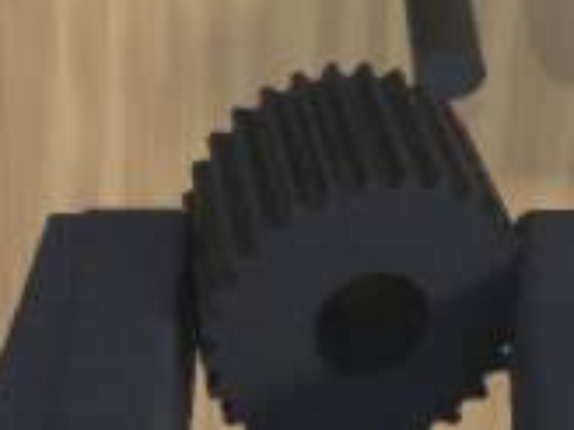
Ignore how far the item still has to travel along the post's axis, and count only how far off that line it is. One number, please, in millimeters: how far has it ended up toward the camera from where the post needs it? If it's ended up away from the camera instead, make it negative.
+1.4 mm
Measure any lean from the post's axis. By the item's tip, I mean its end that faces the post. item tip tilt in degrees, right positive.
-11
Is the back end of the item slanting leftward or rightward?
It slants rightward.
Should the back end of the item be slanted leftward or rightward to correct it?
It should be slanted leftward.
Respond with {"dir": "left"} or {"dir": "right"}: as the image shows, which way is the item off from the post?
{"dir": "left"}
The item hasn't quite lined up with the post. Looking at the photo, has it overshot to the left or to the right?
It has overshot to the left.
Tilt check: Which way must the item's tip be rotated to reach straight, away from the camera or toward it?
The tip must be rotated 14° toward the camera.
